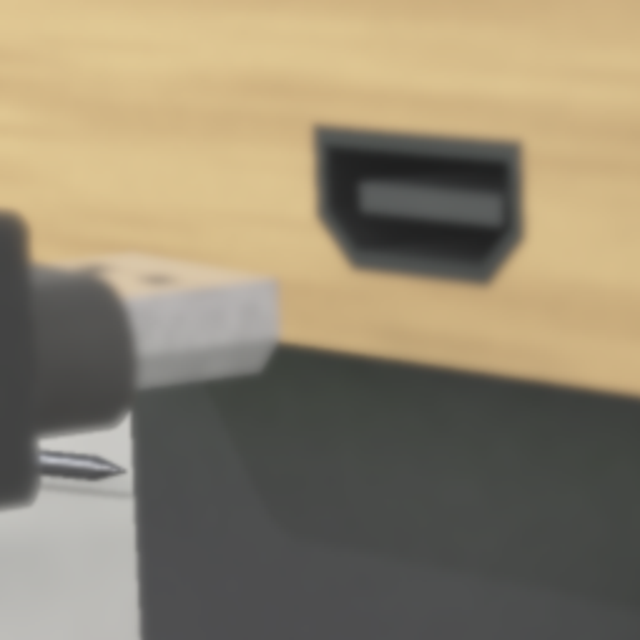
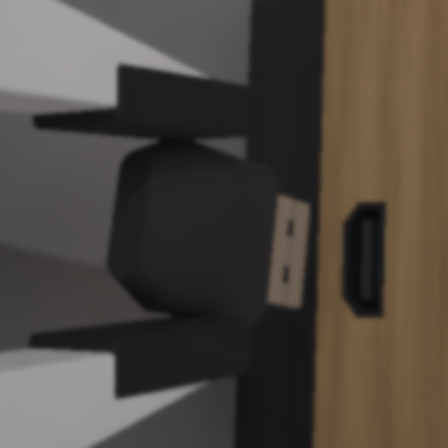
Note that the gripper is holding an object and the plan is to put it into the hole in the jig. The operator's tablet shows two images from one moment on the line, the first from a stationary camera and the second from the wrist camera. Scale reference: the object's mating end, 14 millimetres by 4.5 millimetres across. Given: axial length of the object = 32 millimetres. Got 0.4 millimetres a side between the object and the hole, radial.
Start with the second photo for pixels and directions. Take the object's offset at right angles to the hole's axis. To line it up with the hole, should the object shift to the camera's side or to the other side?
the camera's side

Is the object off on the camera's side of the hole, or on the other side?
the other side

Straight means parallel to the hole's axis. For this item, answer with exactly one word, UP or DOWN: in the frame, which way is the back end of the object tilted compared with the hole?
UP

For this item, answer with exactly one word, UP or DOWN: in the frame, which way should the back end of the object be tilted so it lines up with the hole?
DOWN

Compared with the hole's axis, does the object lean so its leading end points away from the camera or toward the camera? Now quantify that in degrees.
1° toward

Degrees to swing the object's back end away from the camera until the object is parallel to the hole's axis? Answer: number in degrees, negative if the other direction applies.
-1

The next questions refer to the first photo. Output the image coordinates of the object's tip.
x=210, y=312

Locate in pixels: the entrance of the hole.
x=417, y=205

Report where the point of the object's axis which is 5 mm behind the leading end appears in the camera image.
x=115, y=324

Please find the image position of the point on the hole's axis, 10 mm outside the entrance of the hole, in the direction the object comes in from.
x=250, y=223

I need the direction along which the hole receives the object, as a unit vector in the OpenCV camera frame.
[0.77, -0.13, 0.63]

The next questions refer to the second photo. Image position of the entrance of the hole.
x=363, y=259

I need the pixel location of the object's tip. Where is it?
x=292, y=256

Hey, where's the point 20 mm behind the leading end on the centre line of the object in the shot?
x=199, y=231

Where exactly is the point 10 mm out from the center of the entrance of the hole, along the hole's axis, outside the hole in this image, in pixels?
x=326, y=256

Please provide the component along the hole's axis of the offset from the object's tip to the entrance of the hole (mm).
13

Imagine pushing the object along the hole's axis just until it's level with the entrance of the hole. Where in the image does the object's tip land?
x=340, y=259

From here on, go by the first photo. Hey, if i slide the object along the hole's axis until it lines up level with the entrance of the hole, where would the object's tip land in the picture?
x=419, y=285

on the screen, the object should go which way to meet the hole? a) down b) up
b

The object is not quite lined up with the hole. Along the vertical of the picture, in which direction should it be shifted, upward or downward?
Upward
